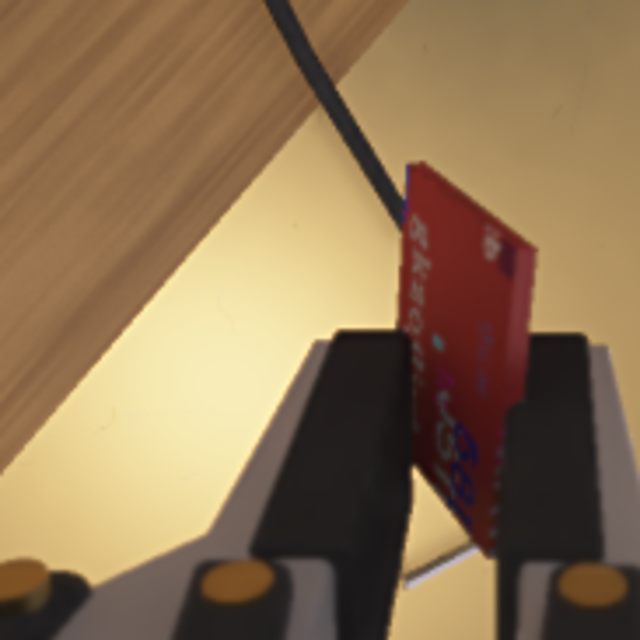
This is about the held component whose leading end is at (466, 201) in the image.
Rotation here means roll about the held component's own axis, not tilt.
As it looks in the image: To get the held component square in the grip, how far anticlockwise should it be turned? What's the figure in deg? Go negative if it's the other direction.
-30
